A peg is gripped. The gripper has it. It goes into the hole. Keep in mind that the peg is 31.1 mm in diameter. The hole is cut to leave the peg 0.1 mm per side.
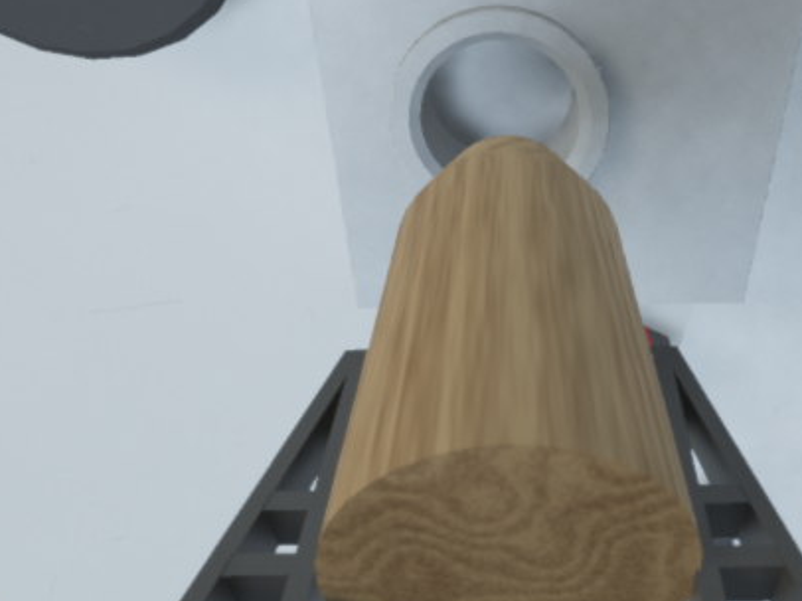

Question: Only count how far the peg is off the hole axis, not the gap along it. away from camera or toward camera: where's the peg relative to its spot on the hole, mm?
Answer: away from camera, 0.6 mm

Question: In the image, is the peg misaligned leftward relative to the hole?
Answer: No

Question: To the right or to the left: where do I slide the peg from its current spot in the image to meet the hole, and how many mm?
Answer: To the left, 1.5 mm

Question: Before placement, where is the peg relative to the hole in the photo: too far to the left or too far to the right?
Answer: It's too far to the right.
